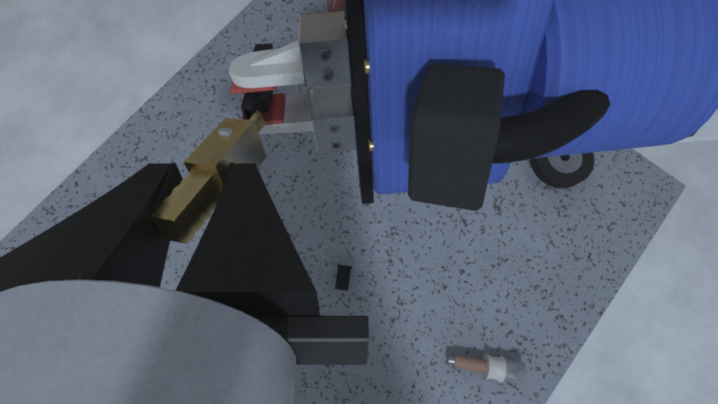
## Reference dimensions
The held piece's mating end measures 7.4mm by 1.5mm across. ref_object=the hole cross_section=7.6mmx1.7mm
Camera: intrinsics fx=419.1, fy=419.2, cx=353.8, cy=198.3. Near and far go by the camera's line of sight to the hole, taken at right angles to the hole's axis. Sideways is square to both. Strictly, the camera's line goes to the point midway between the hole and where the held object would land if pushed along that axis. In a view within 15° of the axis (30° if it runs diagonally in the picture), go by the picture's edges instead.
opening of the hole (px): (249, 118)
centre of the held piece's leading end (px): (261, 118)
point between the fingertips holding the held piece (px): (207, 175)
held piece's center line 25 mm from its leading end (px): (226, 161)
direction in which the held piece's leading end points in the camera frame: [0.31, -0.68, 0.66]
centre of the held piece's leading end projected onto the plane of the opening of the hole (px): (262, 117)
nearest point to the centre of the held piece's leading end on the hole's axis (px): (249, 119)
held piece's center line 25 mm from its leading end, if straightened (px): (250, 164)

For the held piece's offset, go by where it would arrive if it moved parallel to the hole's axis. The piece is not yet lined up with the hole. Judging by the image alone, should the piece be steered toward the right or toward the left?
Toward the left

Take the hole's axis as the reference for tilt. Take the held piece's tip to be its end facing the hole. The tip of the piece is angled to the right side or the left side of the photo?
It is angled to the right side.

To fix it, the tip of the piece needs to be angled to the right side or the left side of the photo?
It needs to be angled to the left side.

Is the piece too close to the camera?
Yes.
